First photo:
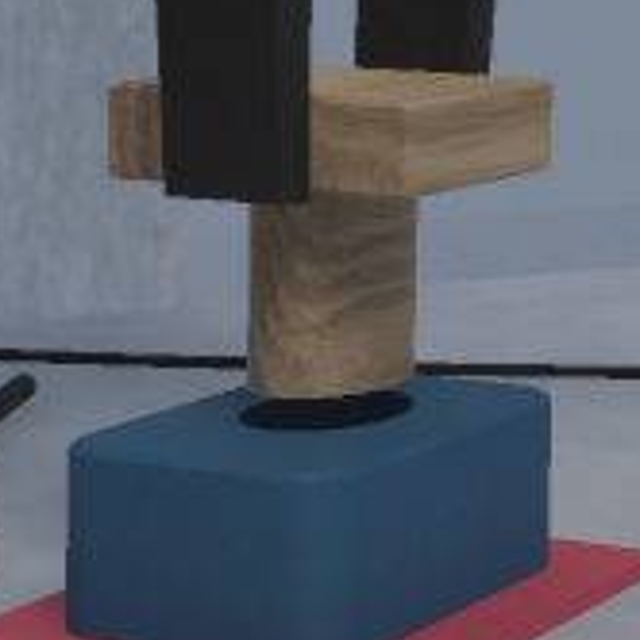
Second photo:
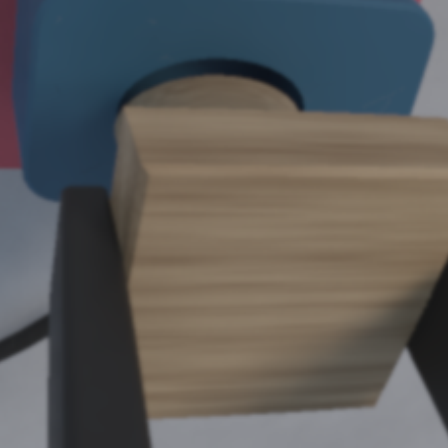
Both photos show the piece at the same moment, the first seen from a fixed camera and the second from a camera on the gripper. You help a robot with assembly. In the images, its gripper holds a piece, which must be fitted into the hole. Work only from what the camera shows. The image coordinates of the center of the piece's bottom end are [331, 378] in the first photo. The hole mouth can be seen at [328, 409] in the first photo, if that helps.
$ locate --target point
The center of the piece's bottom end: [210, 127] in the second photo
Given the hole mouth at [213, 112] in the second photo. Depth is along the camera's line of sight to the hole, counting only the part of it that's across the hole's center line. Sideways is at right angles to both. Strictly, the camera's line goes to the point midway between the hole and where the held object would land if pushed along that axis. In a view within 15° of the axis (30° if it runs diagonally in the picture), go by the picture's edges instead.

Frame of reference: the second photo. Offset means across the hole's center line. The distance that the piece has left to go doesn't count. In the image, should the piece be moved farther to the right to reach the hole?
Yes
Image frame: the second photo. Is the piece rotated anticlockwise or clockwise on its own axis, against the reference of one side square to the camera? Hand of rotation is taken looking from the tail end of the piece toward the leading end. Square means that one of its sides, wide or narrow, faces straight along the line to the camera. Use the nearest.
Clockwise
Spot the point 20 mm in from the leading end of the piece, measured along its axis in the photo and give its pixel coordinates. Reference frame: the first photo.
[333, 258]
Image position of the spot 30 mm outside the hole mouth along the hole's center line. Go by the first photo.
[330, 228]
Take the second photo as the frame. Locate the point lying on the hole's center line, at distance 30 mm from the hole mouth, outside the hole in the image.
[255, 208]
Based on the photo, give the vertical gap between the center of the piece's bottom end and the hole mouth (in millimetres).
4.8
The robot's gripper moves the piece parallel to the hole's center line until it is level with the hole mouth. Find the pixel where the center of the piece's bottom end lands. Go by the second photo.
[204, 113]
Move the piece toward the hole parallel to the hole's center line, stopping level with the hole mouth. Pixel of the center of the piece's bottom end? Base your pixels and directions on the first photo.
[331, 407]
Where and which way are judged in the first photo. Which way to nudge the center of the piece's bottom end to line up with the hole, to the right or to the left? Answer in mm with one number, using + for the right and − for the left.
-0.6
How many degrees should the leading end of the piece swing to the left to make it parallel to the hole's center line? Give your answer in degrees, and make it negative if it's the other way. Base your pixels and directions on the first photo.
0
